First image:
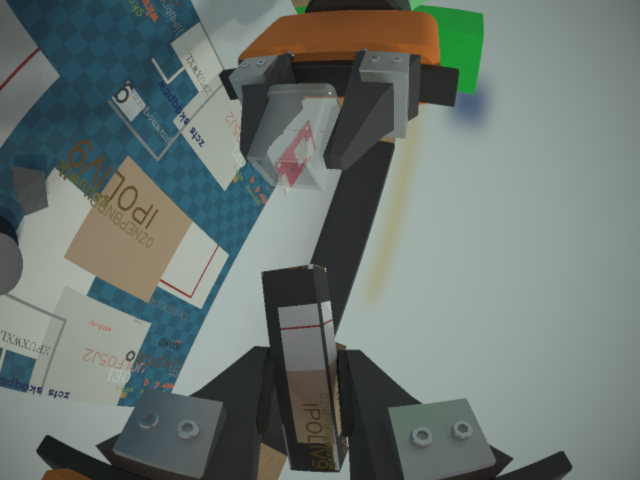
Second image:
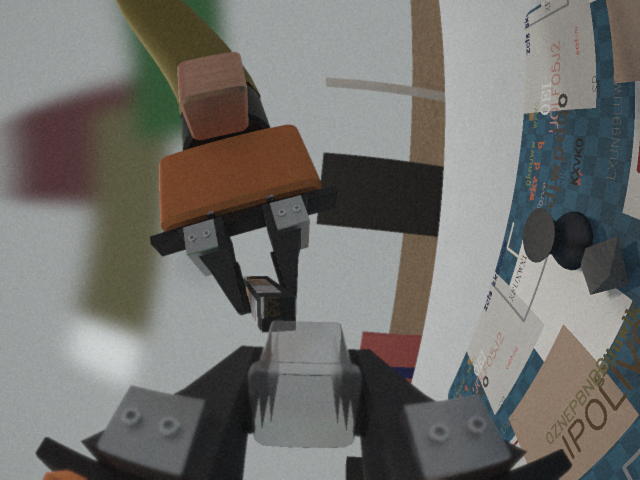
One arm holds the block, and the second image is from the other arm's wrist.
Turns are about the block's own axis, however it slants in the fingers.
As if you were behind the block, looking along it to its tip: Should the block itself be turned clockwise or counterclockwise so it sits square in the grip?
clockwise

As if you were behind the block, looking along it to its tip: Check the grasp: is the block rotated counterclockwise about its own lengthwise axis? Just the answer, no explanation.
yes
